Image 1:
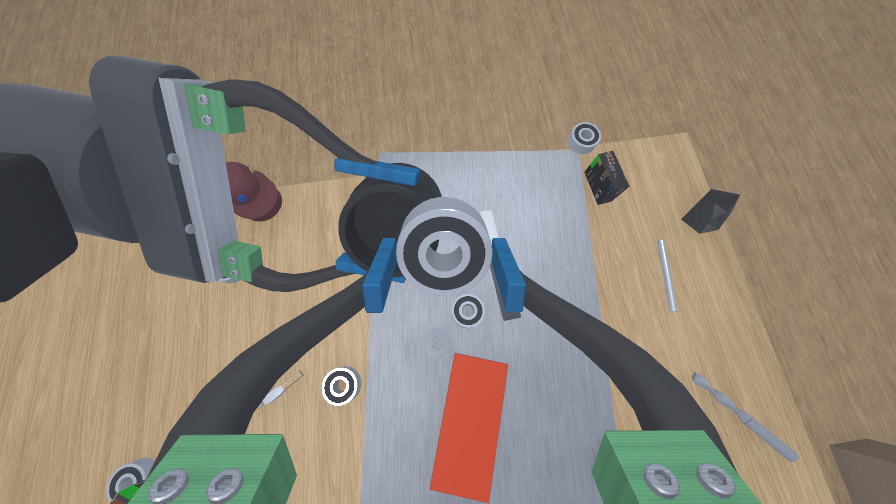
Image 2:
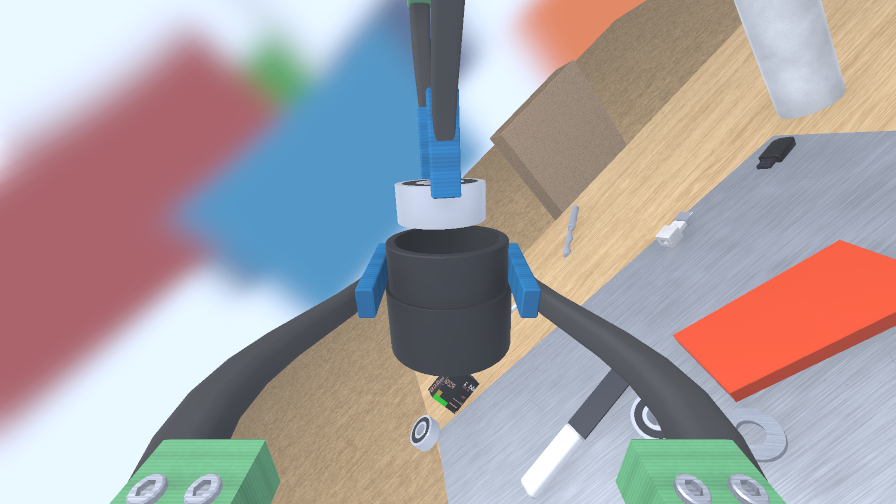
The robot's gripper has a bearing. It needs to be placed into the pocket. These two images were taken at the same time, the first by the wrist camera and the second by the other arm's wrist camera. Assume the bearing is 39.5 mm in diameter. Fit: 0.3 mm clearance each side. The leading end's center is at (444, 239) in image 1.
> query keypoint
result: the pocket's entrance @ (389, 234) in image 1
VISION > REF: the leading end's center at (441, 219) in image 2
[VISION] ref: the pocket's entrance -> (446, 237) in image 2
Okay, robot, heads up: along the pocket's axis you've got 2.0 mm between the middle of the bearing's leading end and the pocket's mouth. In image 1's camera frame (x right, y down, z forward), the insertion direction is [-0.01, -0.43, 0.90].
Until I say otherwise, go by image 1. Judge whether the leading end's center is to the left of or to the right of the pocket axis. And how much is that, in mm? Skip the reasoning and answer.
Right, 25.0 mm
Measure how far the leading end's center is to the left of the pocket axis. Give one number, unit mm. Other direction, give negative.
-25.0
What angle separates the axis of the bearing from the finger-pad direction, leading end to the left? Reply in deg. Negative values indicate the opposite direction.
0
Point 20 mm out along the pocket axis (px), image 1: (381, 253)
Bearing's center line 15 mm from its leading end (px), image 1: (444, 253)
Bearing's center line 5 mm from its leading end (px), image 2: (441, 208)
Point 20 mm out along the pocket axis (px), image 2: (444, 184)
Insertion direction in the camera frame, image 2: [0.04, 0.95, 0.30]
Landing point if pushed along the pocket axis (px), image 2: (441, 223)
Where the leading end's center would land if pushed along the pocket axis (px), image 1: (444, 237)
